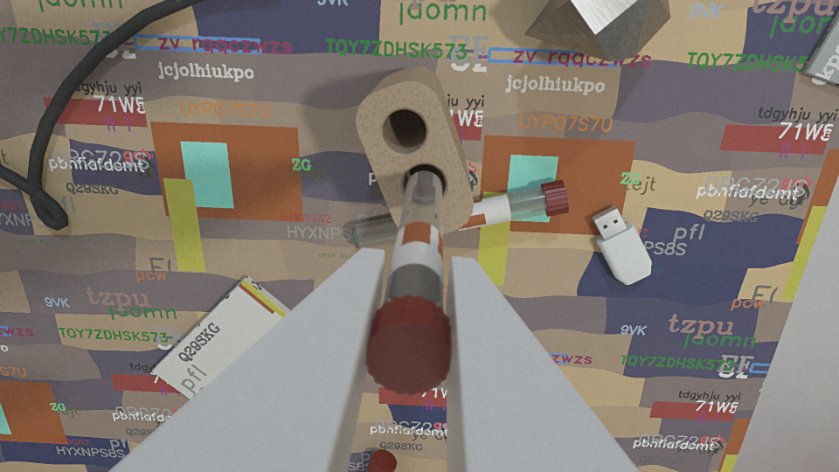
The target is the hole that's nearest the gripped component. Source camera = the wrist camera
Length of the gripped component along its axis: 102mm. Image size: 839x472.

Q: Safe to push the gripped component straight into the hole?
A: Yes. It's lined up and straight, so guide it straight in.

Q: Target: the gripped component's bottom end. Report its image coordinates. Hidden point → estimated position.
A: [424, 187]

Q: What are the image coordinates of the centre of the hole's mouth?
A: [424, 185]

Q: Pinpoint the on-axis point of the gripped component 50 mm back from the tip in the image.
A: [419, 243]

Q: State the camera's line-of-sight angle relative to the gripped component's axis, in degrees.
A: 18°

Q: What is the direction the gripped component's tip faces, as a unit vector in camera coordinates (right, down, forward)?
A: [0.04, -0.39, 0.92]

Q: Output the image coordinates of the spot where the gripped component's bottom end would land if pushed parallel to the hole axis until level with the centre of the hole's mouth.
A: [424, 185]

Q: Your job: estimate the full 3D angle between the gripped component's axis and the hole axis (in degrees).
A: 0°
